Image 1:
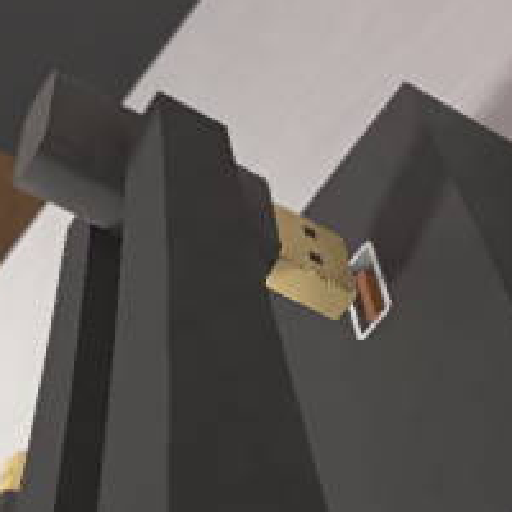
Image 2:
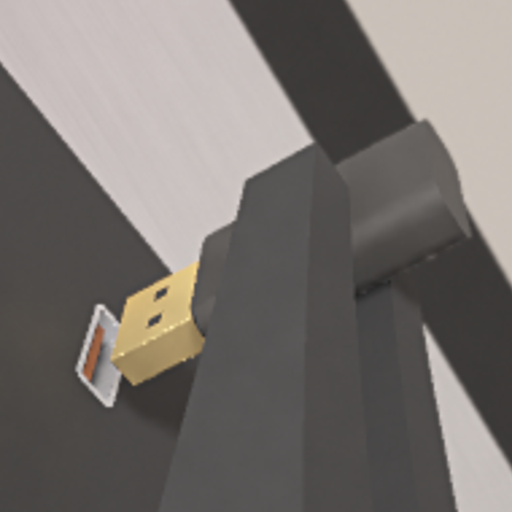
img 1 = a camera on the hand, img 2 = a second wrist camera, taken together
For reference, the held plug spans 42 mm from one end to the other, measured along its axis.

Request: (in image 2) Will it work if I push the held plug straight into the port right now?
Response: Yes. It's lined up and straight, so push it straight in.
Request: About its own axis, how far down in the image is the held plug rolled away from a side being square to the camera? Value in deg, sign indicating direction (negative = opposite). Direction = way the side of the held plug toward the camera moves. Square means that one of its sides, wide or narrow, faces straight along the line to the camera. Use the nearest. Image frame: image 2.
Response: 27
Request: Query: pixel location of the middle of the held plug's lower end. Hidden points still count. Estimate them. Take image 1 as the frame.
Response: (340, 277)
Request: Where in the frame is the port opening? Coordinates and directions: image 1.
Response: (364, 289)
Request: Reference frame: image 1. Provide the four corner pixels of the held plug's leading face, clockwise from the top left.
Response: (343, 236), (360, 295), (337, 322), (322, 261)
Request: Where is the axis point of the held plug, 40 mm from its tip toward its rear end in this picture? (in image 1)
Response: (48, 131)
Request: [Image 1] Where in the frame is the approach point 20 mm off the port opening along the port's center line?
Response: (226, 219)
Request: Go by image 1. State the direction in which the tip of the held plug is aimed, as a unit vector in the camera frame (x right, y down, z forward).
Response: [0.86, 0.44, 0.25]
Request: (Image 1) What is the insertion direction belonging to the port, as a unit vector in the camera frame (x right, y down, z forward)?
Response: [0.86, 0.44, 0.25]
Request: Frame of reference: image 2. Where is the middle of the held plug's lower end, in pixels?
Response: (129, 341)
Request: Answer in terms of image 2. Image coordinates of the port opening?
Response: (104, 353)
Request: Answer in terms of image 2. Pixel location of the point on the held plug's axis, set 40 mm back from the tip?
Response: (432, 182)
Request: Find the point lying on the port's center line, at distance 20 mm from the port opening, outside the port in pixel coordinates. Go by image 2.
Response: (247, 278)
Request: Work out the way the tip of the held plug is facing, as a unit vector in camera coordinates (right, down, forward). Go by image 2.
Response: [-0.85, 0.46, 0.25]
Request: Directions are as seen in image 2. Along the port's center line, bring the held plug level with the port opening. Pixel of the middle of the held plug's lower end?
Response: (104, 354)
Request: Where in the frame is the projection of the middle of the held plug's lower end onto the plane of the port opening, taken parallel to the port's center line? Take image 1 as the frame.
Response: (365, 290)
